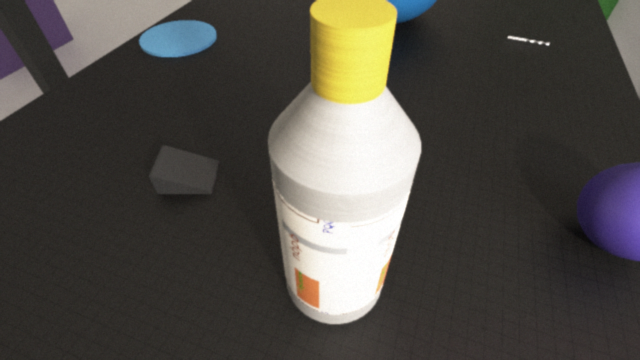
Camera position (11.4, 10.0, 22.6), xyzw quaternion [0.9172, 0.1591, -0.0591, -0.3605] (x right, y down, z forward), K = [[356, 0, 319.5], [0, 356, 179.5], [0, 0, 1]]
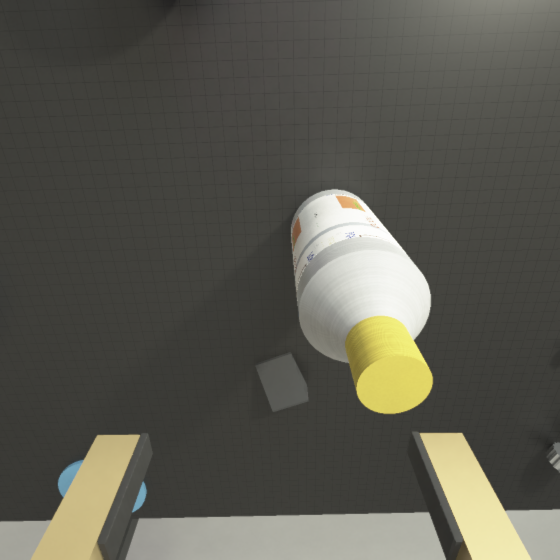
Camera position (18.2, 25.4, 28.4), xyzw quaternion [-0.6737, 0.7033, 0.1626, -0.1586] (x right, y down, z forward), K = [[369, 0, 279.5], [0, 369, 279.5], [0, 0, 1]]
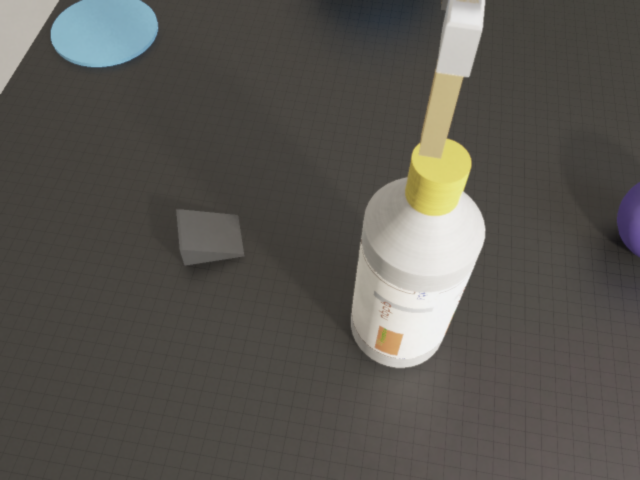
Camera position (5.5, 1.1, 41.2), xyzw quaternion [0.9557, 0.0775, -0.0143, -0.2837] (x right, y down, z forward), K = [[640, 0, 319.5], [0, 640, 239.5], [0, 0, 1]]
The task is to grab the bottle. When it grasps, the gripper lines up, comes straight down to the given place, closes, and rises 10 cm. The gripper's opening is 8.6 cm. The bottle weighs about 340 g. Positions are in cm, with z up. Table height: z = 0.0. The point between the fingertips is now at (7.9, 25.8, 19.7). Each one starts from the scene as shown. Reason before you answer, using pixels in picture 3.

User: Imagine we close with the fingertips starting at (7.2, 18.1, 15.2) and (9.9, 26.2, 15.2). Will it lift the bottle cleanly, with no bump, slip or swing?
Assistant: Open fingertips: (401, 246) and (464, 130)
Their height above the table: 15.2 cm
Way in: clear.
The fingers overlap it by 2.6 cm from their tips.
Width at the pads: 2.8 cm
Once gripped, the pads press on it head-on.
Weight: about 340 g
Center of mass: (411, 271), 0.1 cm horizontally from the middle of where it's gripped
The pads can hold that.
Answer: Yes.

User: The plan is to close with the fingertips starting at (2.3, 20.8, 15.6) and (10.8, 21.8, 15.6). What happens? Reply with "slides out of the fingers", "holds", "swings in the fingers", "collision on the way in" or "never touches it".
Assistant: Open fingertips: (310, 184) and (481, 192)
Their height above the table: 15.6 cm
Way in: clear.
The fingers overlap it by 2.3 cm from their tips.
Width at the pads: 3.0 cm
Once gripped, the pads press on it head-on.
Weight: about 340 g
Center of mass: (411, 271), 0.1 cm horizontally from the middle of where it's gripped
The pads can hold that.
Answer: holds

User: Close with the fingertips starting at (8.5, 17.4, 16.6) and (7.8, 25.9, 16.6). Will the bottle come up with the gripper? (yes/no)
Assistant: Open fingertips: (433, 248) and (429, 111)
Their height above the table: 16.6 cm
Way in: clear.
The fingers overlap it by 1.3 cm from their tips.
Width at the pads: 2.7 cm
Once gripped, the pads press on it head-on.
Weight: about 340 g
Center of mass: (411, 271), 0.3 cm horizontally from the middle of where it's gripped
The pads can hold that.
Answer: yes

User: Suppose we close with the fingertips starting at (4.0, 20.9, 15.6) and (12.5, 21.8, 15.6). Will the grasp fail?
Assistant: Open fingertips: (343, 186) and (514, 195)
Their height above the table: 15.6 cm
Way in: clear.
The fingers overlap it by 2.2 cm from their tips.
Width at the pads: 2.8 cm
Once gripped, the pads press on it head-on.
Weight: about 340 g
Center of mass: (411, 271), 0.2 cm horizontally from the middle of where it's gripped
The pads can hold that.
Answer: No.

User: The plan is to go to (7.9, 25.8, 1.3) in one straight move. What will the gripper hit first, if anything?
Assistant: Path of the gripper's tip: (441, 67) to (397, 262)
Height above the table: 19.7 cm to 1.3 cm
After 1.9 cm, a finger hits the bottle at (435, 161).
Answer: The bottle

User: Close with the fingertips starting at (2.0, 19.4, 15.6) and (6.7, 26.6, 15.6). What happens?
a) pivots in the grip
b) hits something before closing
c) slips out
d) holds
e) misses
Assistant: Open fingertips: (299, 205) and (406, 112)
Their height above the table: 15.6 cm
Way in: clear.
Between the pads: nothing. They close 2.4 cm to the side of it.
Answer: e
